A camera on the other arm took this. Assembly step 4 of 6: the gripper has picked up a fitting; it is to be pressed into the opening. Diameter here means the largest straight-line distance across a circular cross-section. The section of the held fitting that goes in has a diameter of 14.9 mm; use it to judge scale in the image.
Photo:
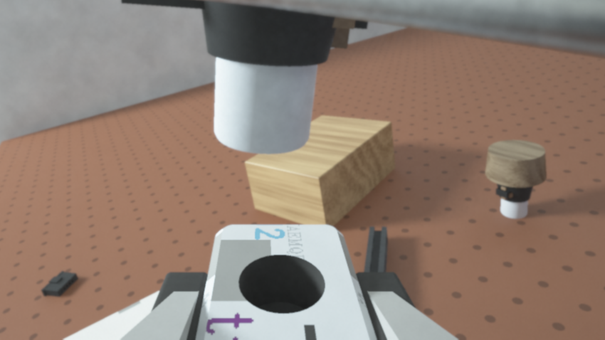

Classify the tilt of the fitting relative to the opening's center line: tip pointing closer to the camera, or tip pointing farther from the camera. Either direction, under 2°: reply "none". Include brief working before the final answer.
Tip at (261, 135)
10 mm back along its center line: (266, 73)
If it were straight, that would be at (261, 73)
The difference has a component of 0.2 px closer to the camera
At about 1.35 px/mm, that's 0.2 / 1.35 = 0.1 mm
Its rear end leans asin(0.1 / 10) = 1° that way, so its tip points farther from the camera
So: none
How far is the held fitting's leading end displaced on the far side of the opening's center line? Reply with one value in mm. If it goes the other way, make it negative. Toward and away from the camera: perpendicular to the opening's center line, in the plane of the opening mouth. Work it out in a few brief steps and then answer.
Tip at (261, 135), opening at (281, 281)
Gap along the axis ≈ 32.2 mm
Pushed straight in, it lands at (261, 299)
Its miss has a component of 18.3 px closer to the camera
Scale that way ≈ 3.67 px/mm
Offset = 18.3 / 3.67 = 5.0 mm
So: -5.0
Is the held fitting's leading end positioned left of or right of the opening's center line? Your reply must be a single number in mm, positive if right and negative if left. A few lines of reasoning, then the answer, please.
Tip at (261, 135), opening at (281, 281)
Gap along the axis ≈ 32.2 mm
Pushed straight in, it lands at (261, 299)
Its miss has a component of 19.6 px left
Scale that way ≈ 5.25 px/mm
Offset = 19.6 / 5.25 = 3.7 mm
So: -3.7
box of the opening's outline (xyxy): [238, 254, 325, 313]
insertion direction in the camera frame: [0.00, 0.94, 0.34]
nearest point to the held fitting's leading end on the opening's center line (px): (284, 126)
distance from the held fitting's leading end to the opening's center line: 6.2 mm
